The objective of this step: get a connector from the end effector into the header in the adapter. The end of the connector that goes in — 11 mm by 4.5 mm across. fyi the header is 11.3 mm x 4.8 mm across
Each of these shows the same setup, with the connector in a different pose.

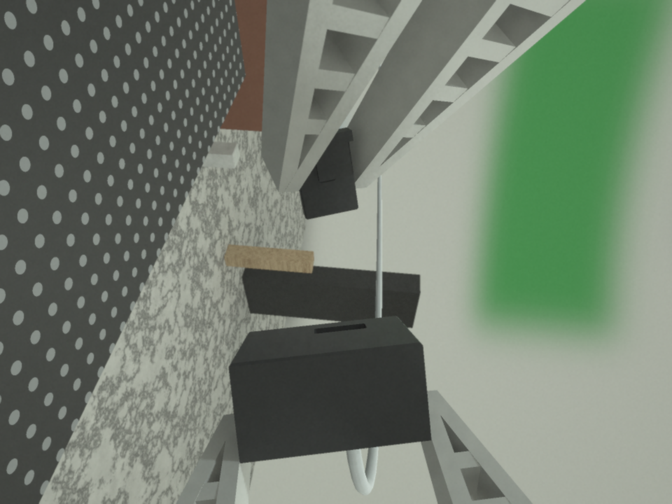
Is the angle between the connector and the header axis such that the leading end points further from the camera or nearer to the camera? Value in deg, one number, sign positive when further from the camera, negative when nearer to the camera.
19
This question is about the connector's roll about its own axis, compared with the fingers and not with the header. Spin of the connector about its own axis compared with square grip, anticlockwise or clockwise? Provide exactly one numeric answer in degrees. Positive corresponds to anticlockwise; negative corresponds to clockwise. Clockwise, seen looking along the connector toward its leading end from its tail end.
-27
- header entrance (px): [340, 328]
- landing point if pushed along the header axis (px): [343, 333]
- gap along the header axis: 25.3 mm

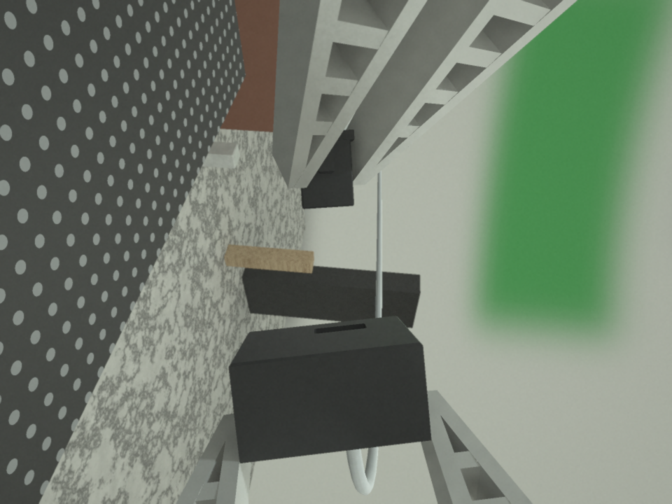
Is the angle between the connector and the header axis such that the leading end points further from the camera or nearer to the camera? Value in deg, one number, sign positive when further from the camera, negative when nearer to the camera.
2
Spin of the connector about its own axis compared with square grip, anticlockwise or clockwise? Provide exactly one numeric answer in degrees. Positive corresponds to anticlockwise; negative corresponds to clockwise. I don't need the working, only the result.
-31
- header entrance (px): [340, 328]
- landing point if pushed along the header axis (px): [340, 328]
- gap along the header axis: 26.4 mm

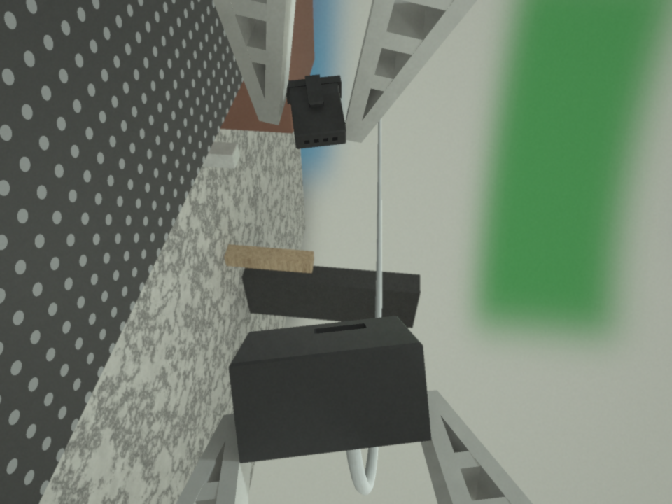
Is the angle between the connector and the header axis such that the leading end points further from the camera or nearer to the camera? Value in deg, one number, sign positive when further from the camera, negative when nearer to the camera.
-31
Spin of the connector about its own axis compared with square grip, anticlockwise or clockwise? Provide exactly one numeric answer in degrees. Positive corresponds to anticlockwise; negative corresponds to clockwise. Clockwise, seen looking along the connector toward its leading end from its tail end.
-9
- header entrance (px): [340, 328]
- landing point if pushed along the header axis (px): [340, 328]
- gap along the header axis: 40.6 mm

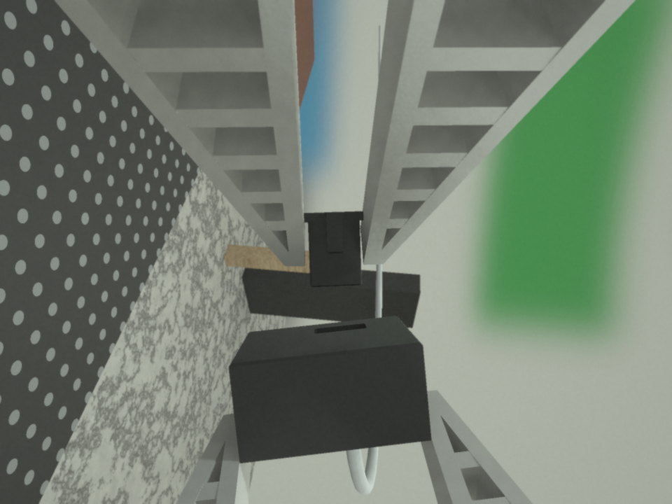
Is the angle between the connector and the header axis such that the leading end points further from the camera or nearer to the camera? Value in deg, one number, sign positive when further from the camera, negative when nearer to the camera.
0
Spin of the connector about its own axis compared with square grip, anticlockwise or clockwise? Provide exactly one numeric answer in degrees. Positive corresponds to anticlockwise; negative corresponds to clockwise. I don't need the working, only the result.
0
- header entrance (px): [340, 328]
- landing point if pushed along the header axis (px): [340, 328]
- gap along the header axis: 9.6 mm

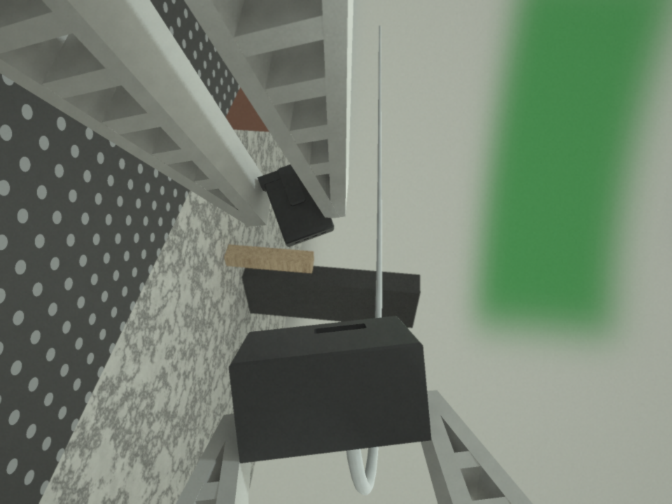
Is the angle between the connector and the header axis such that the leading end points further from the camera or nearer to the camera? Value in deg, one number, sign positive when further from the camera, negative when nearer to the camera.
-13
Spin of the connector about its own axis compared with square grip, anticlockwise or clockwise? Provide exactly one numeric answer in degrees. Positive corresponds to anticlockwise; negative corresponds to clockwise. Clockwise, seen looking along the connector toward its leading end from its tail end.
20
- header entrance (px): [340, 328]
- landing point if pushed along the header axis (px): [320, 330]
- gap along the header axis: 20.4 mm

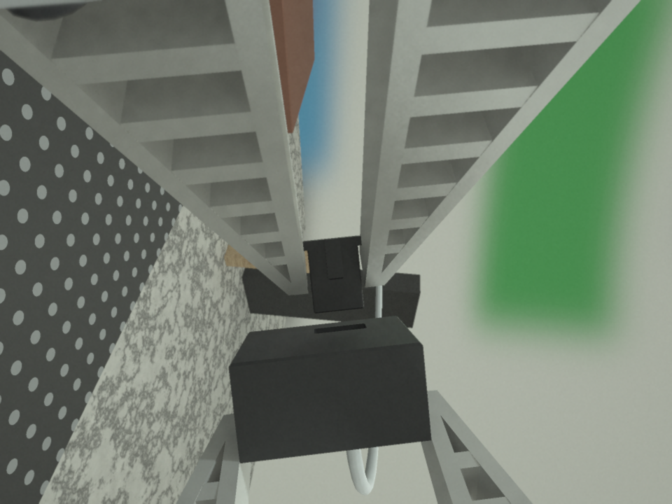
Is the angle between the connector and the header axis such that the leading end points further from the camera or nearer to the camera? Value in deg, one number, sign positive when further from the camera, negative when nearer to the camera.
0
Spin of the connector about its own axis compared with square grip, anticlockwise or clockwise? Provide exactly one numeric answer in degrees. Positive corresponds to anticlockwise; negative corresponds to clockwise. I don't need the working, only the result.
0
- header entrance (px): [340, 328]
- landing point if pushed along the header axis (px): [340, 326]
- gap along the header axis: 3.9 mm

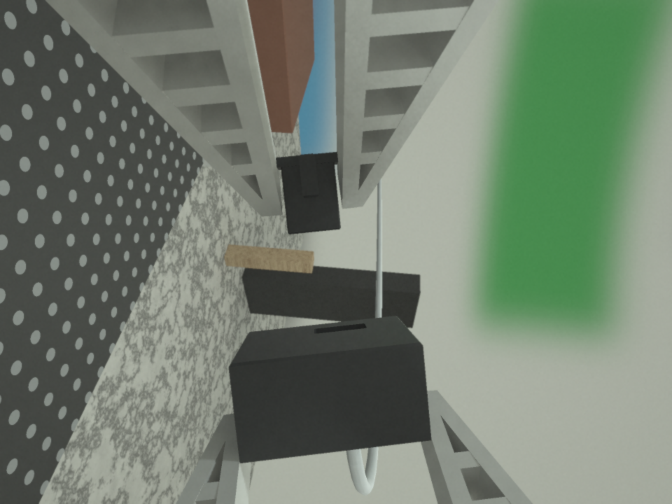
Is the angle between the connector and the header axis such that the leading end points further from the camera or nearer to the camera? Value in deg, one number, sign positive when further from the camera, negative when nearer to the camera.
0
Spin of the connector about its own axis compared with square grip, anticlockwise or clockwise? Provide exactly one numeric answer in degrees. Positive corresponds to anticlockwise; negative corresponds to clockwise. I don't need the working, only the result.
0
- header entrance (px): [340, 328]
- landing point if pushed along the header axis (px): [324, 332]
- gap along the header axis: 21.6 mm

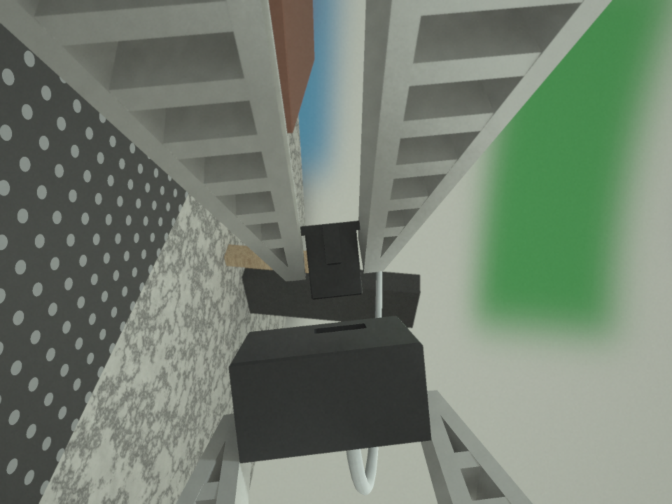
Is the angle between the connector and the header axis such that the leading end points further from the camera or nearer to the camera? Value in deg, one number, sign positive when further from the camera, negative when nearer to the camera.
0
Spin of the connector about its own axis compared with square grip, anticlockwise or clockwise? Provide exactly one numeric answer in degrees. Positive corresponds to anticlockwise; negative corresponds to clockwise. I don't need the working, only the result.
0
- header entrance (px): [340, 328]
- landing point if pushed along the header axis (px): [340, 328]
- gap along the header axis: 7.3 mm
